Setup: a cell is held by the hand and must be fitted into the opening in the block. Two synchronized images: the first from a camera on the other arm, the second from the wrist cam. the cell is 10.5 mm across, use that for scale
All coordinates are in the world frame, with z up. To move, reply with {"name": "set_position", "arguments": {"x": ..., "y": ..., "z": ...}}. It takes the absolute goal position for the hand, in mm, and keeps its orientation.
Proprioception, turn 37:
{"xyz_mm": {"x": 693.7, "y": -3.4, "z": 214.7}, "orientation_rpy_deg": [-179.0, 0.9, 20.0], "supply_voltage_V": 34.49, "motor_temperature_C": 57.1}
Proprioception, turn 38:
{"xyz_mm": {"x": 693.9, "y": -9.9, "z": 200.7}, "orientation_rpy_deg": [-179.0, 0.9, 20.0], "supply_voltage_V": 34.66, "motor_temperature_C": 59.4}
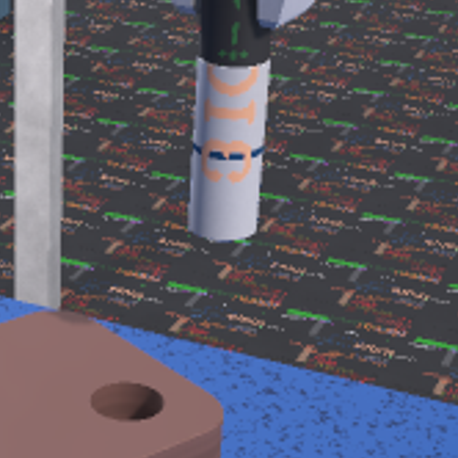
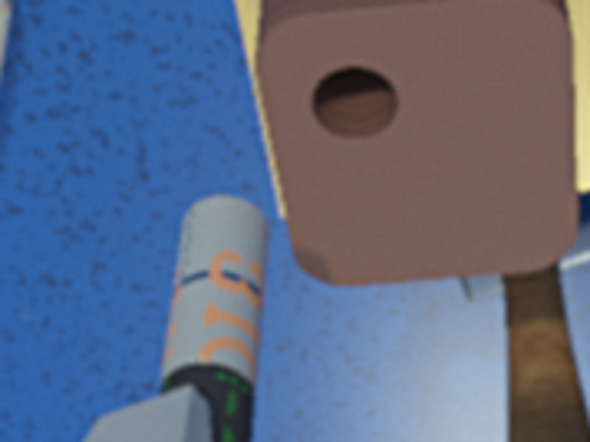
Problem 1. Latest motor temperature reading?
59.4 C
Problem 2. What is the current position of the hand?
{"x": 693.9, "y": -9.9, "z": 200.7}
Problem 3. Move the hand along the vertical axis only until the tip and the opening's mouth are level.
{"name": "set_position", "arguments": {"x": 693.9, "y": -9.9, "z": 173.2}}
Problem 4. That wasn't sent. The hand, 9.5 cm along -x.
{"name": "set_position", "arguments": {"x": 598.9, "y": -9.9, "z": 200.7}}
